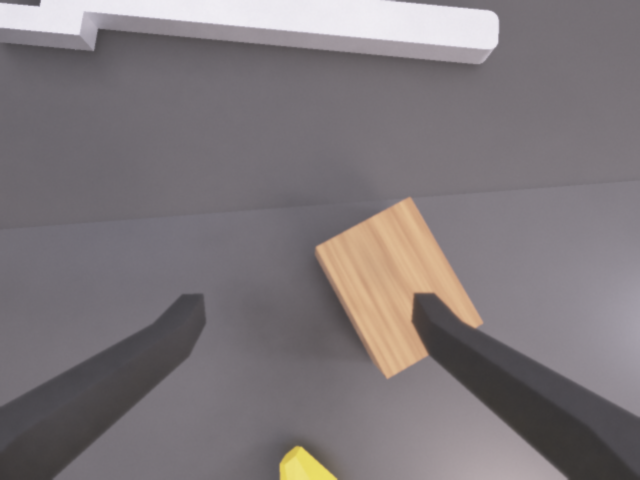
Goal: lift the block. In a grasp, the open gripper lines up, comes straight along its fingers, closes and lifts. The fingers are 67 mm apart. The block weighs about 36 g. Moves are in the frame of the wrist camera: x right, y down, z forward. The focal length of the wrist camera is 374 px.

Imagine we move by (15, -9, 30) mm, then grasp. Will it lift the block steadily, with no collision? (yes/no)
no
